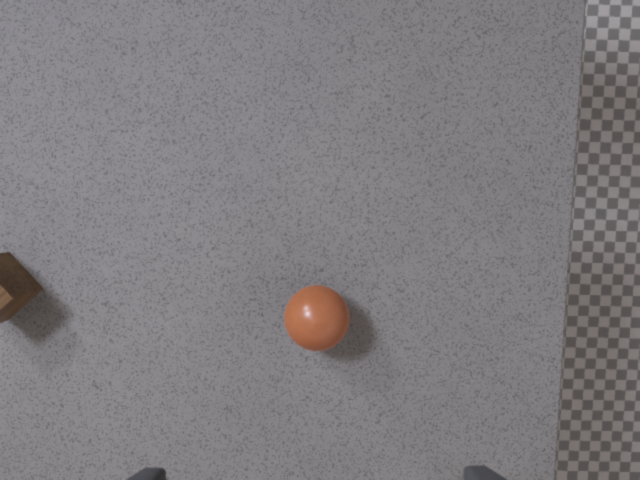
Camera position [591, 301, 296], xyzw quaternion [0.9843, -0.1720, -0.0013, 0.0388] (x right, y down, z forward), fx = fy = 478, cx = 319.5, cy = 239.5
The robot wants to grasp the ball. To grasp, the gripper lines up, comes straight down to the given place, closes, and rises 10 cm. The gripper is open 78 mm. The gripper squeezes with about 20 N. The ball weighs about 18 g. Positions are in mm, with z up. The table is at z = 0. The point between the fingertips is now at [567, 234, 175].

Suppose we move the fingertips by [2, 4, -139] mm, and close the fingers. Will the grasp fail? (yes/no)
yes

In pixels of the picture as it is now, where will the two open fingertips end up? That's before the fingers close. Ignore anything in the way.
[245, 325] and [386, 324]
